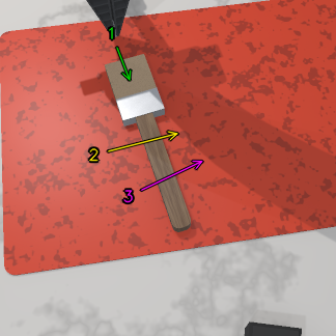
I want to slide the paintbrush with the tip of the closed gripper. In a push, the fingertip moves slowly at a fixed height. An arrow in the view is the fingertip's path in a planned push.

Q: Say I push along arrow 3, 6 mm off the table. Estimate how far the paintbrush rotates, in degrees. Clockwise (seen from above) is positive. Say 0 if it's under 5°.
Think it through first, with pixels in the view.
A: The push goes from (141, 190) to (201, 161).
In the view, it goes mostly right.
The center of mass is at (146, 123).
The push's line passes below the center of mass.
Pushing right, below the center of mass, turns it counterclockwise.
Answer: -28
